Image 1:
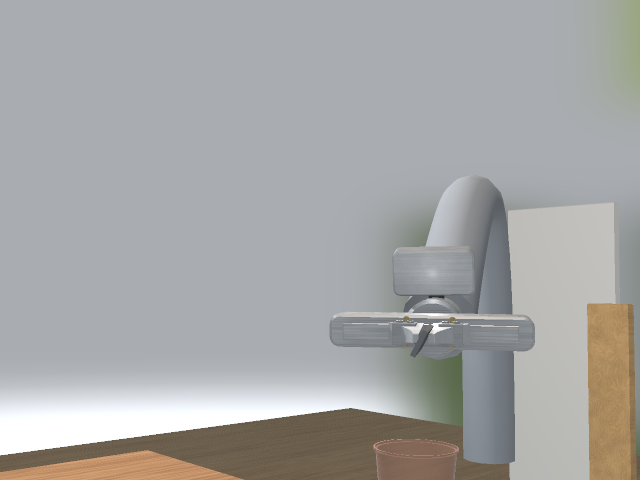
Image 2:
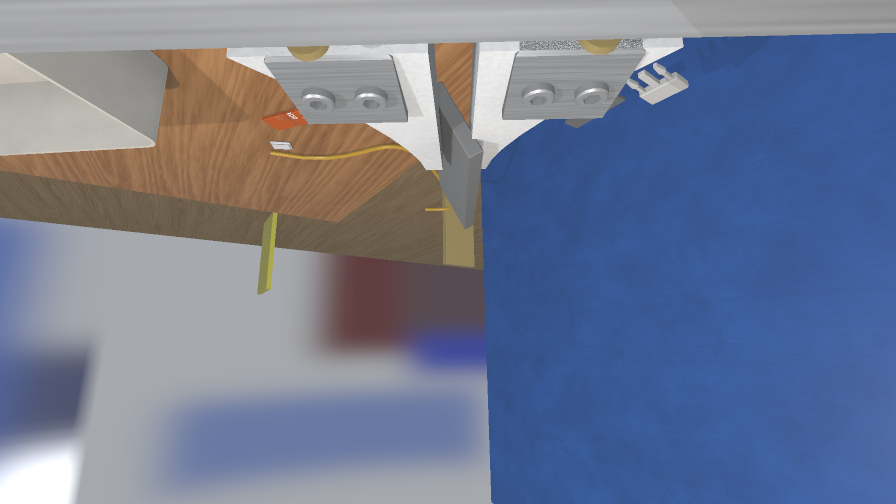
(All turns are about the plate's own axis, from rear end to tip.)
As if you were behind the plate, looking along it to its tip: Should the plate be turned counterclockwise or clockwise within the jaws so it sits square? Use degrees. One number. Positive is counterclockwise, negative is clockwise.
-28
